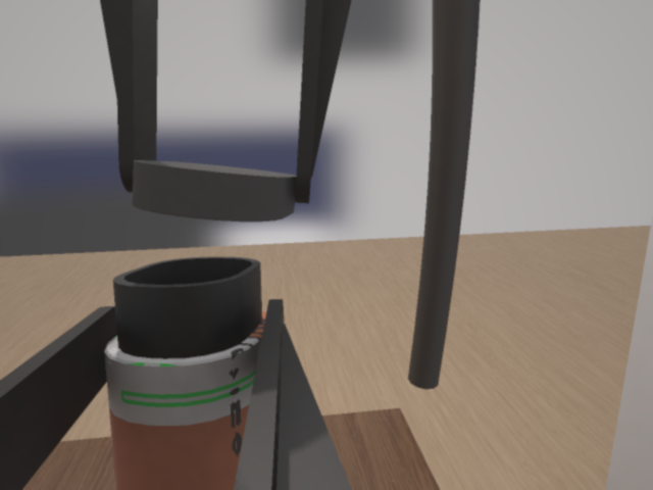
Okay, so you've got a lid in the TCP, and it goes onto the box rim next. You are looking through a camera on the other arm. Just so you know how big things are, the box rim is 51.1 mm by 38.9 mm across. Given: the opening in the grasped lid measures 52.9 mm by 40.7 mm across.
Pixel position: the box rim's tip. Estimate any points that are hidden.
(193, 269)

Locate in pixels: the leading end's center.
(220, 207)

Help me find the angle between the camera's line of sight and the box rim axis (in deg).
80°

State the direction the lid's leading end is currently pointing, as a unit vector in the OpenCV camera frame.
[-0.11, 0.98, 0.17]

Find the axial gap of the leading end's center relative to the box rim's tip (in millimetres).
19.6 mm

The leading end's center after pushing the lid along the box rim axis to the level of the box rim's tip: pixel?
(223, 269)

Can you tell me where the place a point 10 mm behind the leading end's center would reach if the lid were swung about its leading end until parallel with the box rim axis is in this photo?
(218, 175)

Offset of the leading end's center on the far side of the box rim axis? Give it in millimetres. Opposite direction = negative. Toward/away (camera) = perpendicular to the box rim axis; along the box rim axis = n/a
-3.8

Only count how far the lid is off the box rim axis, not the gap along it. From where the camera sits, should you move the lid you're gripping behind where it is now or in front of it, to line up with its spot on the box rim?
Behind

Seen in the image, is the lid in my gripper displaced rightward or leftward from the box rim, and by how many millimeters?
Rightward, 9.3 mm

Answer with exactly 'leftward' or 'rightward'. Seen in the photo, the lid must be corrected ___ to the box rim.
leftward

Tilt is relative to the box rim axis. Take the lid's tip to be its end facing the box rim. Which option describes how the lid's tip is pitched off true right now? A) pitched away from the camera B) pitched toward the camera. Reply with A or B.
A

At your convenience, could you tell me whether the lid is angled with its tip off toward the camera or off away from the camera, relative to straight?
Away

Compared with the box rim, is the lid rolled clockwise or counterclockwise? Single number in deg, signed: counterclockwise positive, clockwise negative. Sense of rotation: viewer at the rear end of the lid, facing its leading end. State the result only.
1

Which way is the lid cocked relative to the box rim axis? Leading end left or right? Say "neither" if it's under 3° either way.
Left

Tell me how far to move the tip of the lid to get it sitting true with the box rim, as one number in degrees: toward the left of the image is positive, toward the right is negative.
-6°

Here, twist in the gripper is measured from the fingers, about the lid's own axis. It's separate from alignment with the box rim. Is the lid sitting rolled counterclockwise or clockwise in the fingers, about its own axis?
Clockwise

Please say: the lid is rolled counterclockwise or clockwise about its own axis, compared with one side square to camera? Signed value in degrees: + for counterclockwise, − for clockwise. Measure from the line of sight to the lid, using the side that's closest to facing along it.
-19
